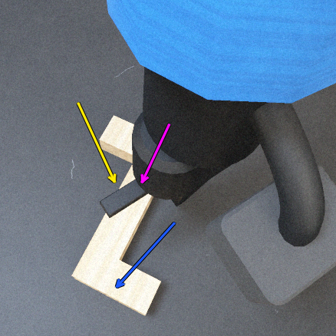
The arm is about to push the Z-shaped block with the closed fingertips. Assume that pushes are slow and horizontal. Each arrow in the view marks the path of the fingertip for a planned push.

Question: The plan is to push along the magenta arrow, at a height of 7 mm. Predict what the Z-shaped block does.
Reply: It slides along with almost no turn.

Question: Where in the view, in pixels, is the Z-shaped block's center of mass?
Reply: [128, 208]

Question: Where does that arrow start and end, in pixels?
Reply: From [169, 124] to [142, 181]
